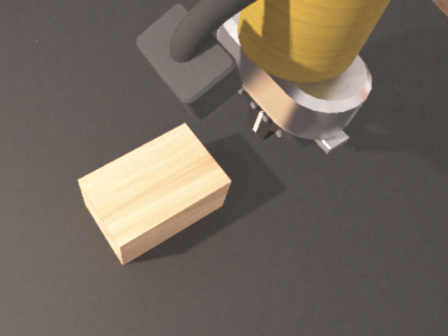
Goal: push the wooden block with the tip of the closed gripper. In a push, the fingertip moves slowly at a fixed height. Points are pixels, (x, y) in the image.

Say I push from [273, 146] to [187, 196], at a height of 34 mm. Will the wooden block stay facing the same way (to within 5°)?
No.
